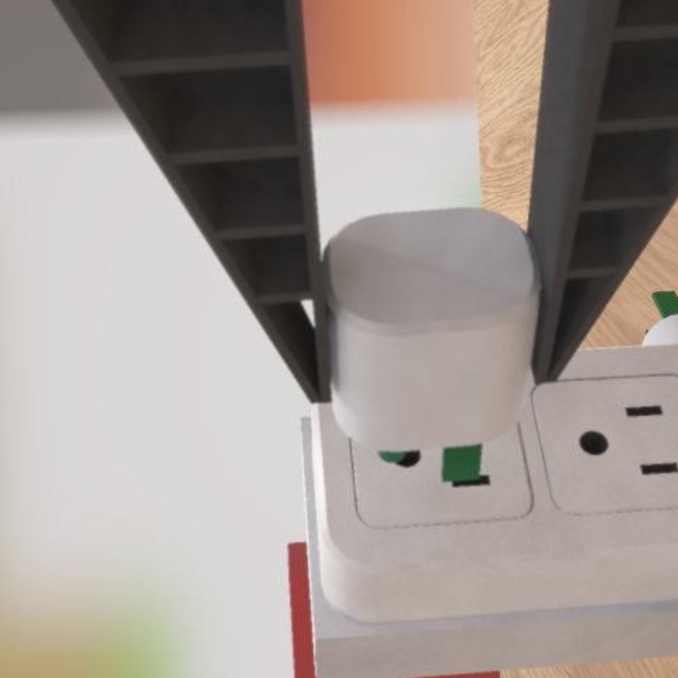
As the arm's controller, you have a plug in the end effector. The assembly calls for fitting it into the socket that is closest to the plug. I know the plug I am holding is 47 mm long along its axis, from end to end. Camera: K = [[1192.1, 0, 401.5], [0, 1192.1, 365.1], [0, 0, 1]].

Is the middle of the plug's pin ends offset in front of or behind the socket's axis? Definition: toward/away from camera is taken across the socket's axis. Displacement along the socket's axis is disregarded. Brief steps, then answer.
Tip at (425, 449), socket at (438, 452)
Gap along the axis ≈ 10.2 mm
Pushed straight in, it lands at (421, 480)
Its miss has a component of 29.2 px toward the viewer
Scale that way ≈ 4.71 px/mm
Offset = 29.2 / 4.71 = 6.2 mm
Answer: In front

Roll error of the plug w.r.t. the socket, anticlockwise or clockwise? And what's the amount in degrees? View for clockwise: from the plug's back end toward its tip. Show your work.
Across its tip, its midline runs from (378, 454) to (472, 445)
Matched to the socket, that would run from (378, 454) to (472, 445)
So it's rolled about 0°
Answer: 0°

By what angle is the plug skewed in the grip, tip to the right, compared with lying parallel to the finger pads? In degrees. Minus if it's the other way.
0

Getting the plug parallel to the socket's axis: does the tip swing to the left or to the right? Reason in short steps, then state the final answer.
Tip at (425, 449)
30 mm back along its center line: (428, 340)
If it were straight, that would be at (438, 344)
The difference has a component of 10.0 px to the left
At about 6.56 px/mm, that's 10.0 / 6.56 = 1.5 mm
Its back end leans asin(1.5 / 30) = 3° that way, so its tip points to the right
Answer: Left

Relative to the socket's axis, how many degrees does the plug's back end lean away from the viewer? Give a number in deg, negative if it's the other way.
+1

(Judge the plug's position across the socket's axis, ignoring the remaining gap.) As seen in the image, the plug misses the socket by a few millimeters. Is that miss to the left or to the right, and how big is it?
To the left, 2.3 mm

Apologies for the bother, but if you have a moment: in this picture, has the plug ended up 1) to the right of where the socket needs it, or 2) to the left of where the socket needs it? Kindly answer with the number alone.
2

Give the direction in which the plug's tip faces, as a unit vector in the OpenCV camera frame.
[0.00, 0.61, 0.79]

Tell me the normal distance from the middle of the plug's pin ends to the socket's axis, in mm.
6.6 mm
